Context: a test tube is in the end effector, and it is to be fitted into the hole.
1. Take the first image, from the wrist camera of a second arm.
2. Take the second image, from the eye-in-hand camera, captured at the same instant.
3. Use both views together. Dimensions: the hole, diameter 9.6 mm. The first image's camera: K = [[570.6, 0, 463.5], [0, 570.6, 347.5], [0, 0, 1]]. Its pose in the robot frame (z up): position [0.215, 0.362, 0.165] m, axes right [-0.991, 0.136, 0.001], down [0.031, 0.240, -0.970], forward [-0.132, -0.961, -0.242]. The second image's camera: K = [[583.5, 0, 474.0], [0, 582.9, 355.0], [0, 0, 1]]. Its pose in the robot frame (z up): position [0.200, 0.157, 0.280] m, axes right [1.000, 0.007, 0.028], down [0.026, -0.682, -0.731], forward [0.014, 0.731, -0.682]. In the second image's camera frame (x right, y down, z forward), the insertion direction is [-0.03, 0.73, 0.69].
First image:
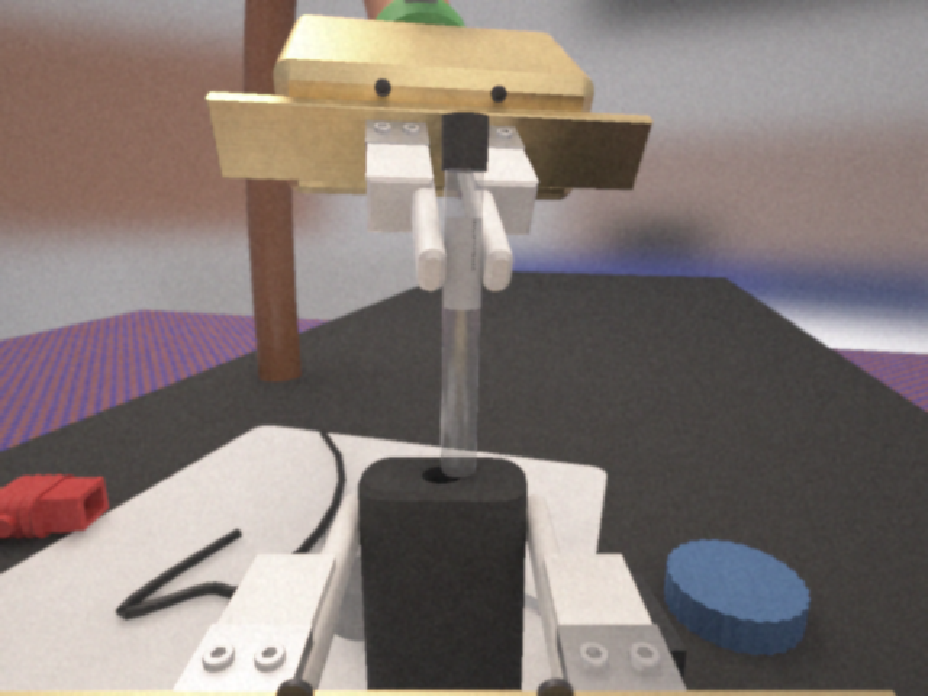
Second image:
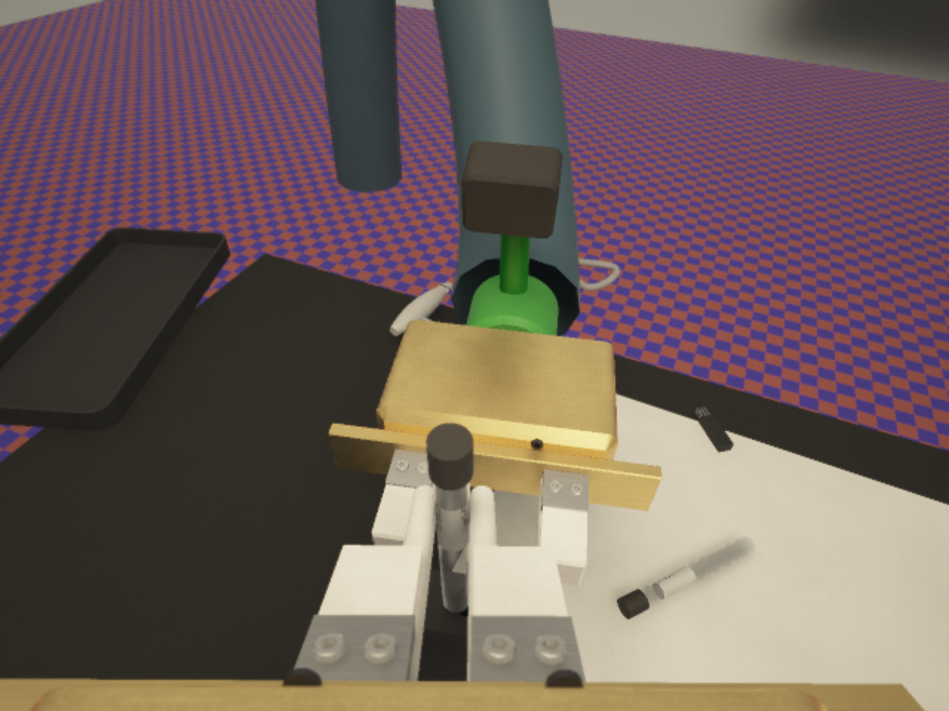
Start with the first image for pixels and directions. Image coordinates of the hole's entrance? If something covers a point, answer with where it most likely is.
(442, 474)

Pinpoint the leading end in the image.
(458, 470)

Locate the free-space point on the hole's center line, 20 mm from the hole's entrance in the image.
(441, 395)

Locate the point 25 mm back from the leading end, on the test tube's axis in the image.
(460, 369)

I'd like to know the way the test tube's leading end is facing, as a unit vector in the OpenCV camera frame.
[-0.02, 0.98, 0.21]

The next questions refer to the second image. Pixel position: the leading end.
(456, 600)

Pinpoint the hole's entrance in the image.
(469, 601)

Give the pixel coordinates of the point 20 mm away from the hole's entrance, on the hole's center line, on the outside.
(470, 571)

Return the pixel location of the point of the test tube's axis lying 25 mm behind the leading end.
(454, 562)

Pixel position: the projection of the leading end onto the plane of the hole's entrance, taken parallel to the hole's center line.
(456, 601)

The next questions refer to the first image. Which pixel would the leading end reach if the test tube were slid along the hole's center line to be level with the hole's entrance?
(458, 473)

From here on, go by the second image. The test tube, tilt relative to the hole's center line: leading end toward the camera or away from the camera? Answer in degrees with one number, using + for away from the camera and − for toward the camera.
+1.2

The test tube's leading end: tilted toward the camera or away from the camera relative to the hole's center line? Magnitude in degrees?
1.2° away

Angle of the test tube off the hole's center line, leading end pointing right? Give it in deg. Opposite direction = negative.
+1.4

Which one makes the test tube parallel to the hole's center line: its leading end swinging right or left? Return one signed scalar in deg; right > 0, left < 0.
-1.4

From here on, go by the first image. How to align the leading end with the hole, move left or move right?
Left

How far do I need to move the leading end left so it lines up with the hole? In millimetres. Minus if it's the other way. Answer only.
+3.9
